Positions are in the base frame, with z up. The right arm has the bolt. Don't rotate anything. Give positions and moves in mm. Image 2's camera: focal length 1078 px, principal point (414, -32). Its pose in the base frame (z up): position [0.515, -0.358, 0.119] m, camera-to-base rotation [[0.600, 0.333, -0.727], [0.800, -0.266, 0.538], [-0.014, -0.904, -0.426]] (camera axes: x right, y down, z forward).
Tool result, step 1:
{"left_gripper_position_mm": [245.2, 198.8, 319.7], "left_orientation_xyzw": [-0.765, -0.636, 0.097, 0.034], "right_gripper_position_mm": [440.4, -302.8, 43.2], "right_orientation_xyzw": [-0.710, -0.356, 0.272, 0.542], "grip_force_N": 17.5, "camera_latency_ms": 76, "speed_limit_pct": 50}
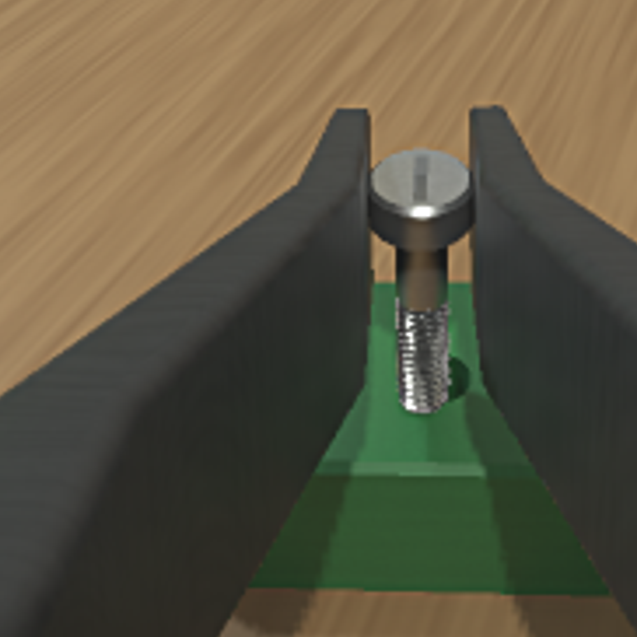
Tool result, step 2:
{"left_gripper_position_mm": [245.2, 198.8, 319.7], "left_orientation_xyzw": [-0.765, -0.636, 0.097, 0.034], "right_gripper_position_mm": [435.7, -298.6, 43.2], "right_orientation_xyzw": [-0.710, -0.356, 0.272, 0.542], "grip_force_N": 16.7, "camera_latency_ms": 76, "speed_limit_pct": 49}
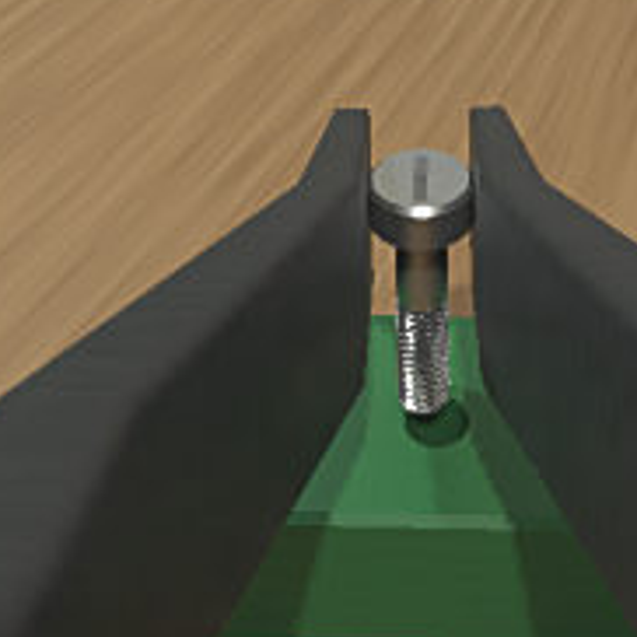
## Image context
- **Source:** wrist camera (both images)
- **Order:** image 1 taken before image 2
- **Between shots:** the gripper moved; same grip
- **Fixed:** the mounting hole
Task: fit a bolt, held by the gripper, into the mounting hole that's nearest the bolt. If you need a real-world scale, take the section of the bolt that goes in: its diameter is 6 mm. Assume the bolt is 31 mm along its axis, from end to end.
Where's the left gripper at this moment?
[245.2, 198.8, 319.7]

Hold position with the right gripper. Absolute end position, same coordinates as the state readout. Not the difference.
[435.7, -298.6, 43.2]
